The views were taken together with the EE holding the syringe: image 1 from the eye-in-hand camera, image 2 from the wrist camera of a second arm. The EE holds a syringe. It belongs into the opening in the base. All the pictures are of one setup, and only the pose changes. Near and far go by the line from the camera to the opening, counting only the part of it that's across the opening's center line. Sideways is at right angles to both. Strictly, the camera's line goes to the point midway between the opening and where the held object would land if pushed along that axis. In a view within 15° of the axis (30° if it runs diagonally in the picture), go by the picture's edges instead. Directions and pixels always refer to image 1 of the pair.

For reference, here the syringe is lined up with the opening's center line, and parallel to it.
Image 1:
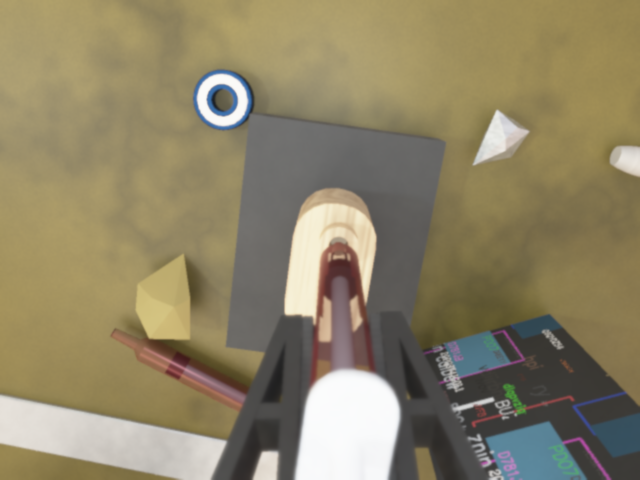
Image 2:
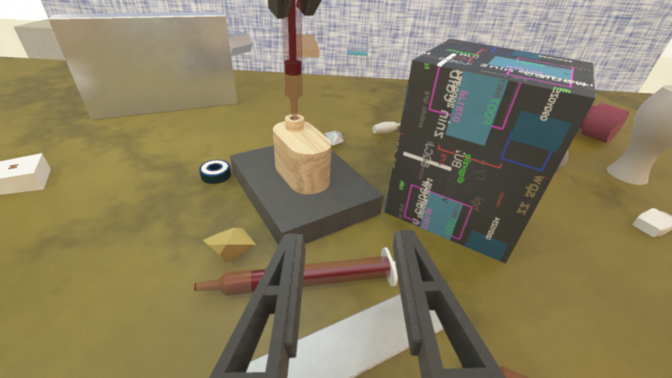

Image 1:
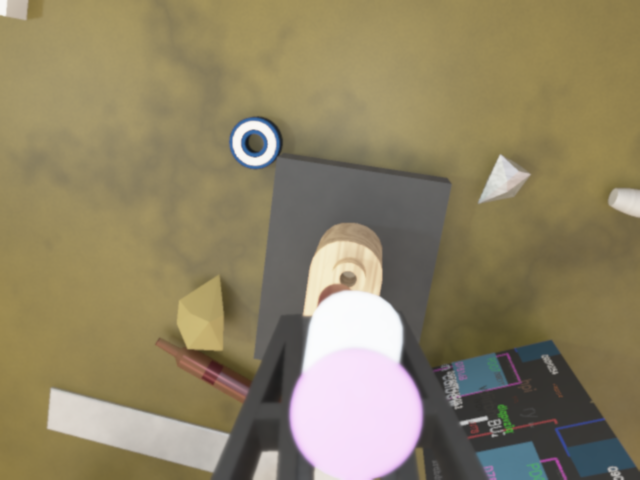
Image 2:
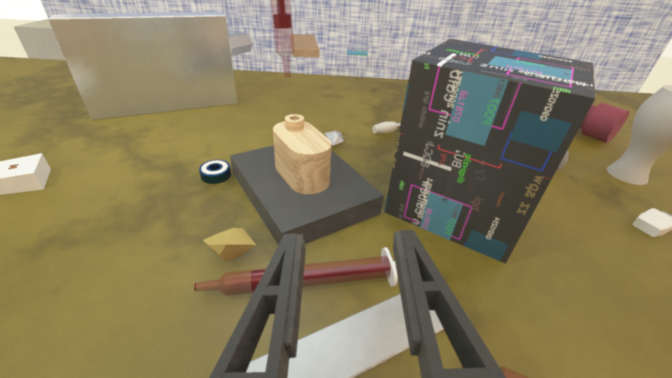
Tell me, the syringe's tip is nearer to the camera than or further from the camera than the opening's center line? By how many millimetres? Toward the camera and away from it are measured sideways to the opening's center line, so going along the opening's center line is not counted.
nearer, 2.3 mm

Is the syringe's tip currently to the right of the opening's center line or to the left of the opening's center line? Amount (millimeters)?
left, 2.3 mm

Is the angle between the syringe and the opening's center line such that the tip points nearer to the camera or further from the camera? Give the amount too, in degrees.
further, 16.0 degrees

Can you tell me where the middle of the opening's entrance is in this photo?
(348, 279)

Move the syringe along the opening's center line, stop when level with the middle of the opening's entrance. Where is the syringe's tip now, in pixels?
(342, 271)

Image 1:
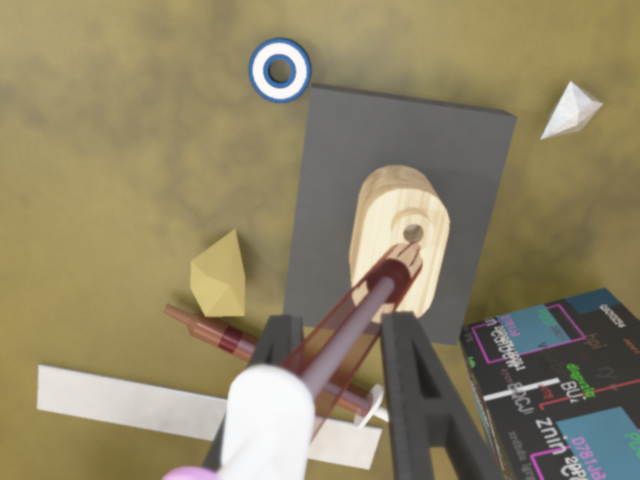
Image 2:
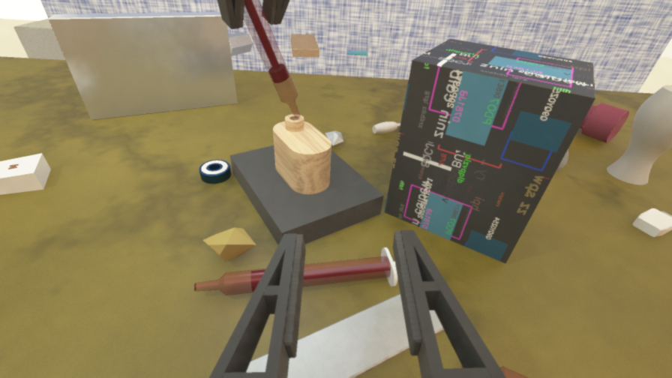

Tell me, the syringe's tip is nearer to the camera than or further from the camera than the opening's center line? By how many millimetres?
further, 3.2 mm

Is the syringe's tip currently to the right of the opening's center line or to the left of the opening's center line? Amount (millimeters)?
left, 1.2 mm

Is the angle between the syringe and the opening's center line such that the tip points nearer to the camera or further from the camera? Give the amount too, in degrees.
further, 13.0 degrees

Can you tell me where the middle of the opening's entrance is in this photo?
(413, 233)

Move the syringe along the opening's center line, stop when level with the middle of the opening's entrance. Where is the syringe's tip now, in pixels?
(412, 245)
